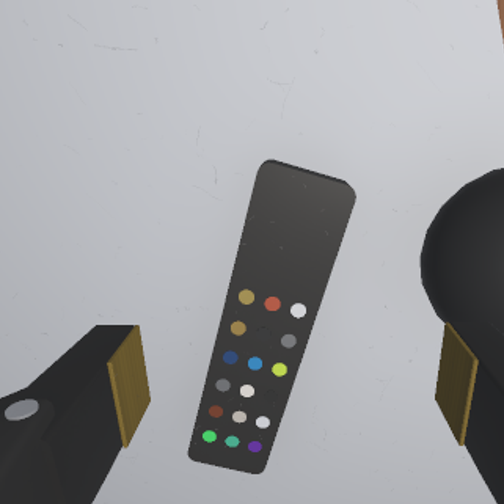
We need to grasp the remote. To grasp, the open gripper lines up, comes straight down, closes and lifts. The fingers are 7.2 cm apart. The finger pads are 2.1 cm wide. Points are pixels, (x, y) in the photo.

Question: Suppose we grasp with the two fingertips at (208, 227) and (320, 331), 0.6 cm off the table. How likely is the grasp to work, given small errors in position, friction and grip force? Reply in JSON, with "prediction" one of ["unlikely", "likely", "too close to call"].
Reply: {"prediction": "too close to call"}
